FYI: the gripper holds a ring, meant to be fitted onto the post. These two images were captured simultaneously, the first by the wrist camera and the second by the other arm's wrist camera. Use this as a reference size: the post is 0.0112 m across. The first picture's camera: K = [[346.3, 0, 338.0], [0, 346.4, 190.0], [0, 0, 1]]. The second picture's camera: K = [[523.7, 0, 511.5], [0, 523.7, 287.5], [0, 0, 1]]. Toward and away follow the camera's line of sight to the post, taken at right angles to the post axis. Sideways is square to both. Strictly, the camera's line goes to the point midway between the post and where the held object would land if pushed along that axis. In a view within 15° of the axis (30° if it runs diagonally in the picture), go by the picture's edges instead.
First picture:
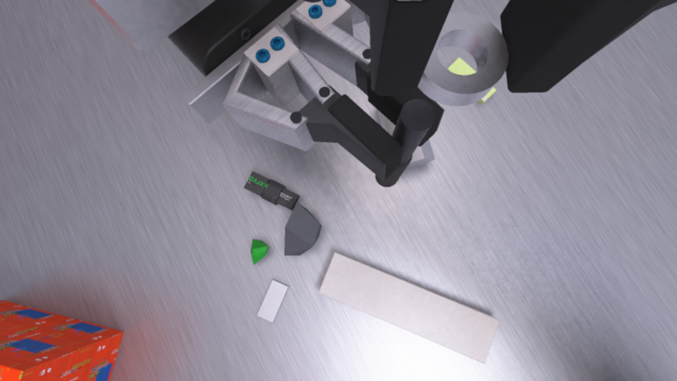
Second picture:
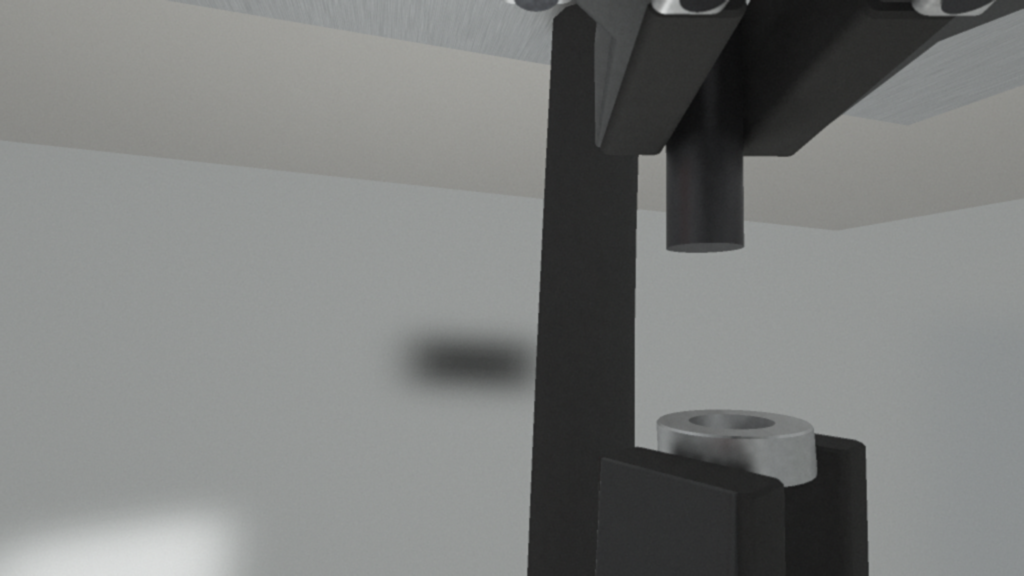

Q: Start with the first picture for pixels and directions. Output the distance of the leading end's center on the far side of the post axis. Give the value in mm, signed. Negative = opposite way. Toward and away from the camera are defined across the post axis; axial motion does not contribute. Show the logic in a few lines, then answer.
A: The first picture: leading end at (453, 67), post at (417, 114)
The second picture: leading end at (730, 421), post at (704, 248)
Let g be the gap along the axis, d the offset away from the first picture's camera, and s the offset to the right in the first picture
s ≈ 2.4 mm
In the first picture it looks 14.2 mm out along the axis: 0.42 g + 0.91 d - 0.02 s = 14.2
In the second picture it looks 26.2 mm out along the axis: 0.99 g + 0.13 s = 26.2
Solving: g = 26.1 mm, d = 3.6 mm
So: 3.6
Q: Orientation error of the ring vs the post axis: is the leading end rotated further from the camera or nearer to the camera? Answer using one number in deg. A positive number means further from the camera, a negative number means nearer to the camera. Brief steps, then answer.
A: Leading end at (453, 67)
10 mm back along its center line: (467, 42)
If it were straight, that would be at (466, 44)
The difference has a component of 2.0 px further from the camera
At about 4.03 px/mm, that's 2.0 / 4.03 = 0.5 mm
Its rear end leans asin(0.5 / 10) = 3° that way, so its leading end points nearer to the camera
So: -3
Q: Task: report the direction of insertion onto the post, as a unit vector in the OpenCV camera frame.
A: [0.03, 0.18, 0.98]
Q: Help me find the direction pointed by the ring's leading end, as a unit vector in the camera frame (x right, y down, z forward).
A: [-0.01, 0.21, 0.98]
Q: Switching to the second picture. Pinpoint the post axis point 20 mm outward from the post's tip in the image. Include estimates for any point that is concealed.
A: (704, 380)
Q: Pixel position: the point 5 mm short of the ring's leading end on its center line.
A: (732, 454)
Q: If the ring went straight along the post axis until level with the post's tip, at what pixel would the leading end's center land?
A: (729, 249)
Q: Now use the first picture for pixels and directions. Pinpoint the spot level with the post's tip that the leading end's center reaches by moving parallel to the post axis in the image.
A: (429, 109)
